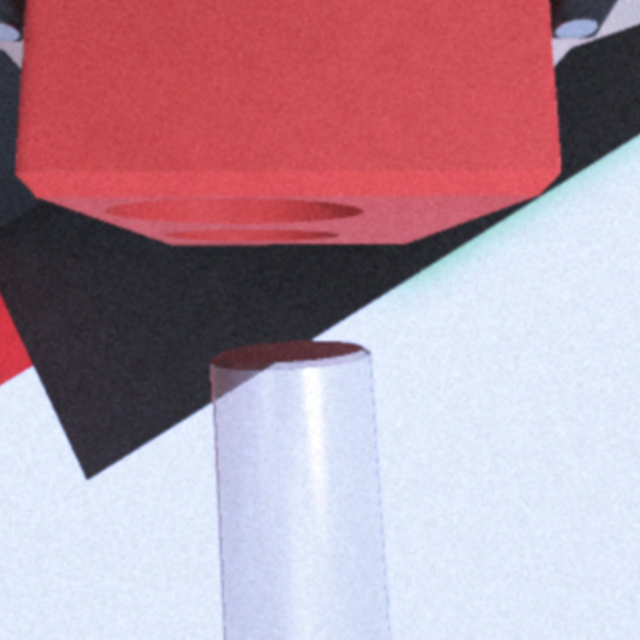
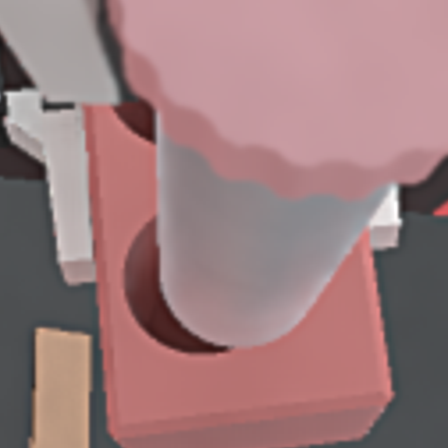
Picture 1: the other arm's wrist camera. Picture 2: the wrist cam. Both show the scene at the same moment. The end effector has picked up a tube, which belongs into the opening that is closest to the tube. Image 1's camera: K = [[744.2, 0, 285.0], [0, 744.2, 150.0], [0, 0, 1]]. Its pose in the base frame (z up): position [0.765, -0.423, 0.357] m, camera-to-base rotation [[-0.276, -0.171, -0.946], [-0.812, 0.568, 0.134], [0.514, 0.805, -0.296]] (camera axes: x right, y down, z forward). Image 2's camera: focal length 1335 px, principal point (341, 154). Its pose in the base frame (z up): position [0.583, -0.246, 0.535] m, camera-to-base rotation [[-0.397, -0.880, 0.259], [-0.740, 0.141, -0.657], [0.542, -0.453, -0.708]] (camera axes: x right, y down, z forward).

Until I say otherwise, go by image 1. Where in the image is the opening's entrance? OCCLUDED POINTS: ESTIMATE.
(252, 235)

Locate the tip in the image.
(291, 350)

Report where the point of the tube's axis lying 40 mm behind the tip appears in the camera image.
(304, 591)

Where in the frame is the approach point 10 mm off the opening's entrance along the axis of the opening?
(252, 293)

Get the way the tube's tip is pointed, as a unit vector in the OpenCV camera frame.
[-0.06, -0.99, 0.12]

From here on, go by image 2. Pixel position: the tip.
(240, 268)

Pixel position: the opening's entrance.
(203, 275)

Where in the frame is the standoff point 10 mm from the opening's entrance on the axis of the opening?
(201, 264)

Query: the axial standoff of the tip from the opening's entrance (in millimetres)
20.0 mm

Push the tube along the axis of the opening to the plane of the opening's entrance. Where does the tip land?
(240, 292)

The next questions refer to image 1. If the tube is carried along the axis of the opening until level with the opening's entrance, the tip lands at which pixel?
(290, 237)

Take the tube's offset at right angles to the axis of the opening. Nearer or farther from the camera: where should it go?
nearer

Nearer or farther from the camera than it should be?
farther

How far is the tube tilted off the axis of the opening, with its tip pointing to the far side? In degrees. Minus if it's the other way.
-3

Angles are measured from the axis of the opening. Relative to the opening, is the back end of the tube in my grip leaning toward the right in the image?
Yes

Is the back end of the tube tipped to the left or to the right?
right
